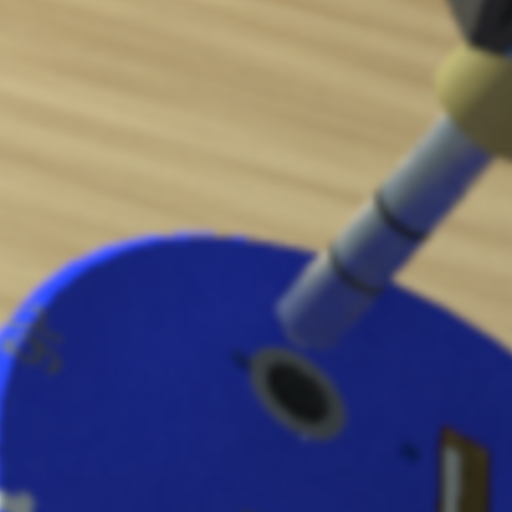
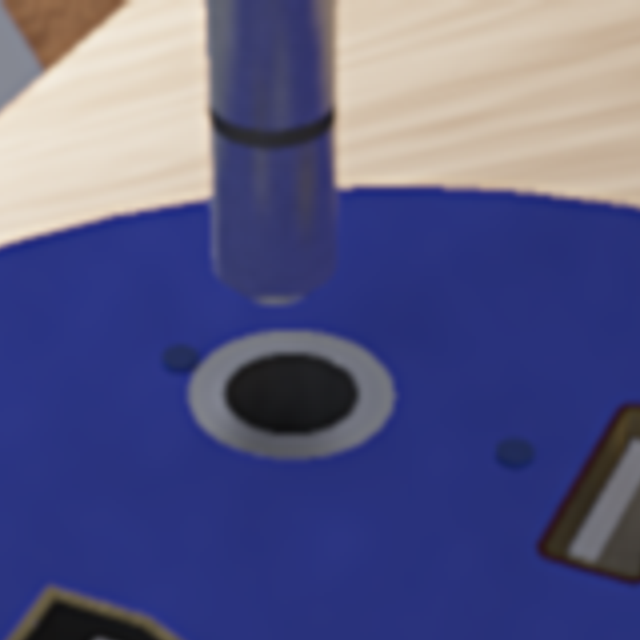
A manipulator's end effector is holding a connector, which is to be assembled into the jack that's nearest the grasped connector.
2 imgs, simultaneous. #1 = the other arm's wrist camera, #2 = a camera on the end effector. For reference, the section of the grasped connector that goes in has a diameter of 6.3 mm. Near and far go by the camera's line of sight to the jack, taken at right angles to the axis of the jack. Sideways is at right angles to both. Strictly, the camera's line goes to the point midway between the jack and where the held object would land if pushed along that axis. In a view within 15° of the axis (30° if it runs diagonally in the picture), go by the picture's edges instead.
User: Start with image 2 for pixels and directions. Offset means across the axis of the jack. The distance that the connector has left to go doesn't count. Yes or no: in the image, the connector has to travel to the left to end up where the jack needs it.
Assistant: No
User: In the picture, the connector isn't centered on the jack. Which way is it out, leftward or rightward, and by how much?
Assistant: Leftward, 0.9 mm
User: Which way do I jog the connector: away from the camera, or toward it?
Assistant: toward
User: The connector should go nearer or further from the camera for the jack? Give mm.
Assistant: Nearer, 4.0 mm.
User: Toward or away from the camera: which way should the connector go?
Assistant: Toward the camera
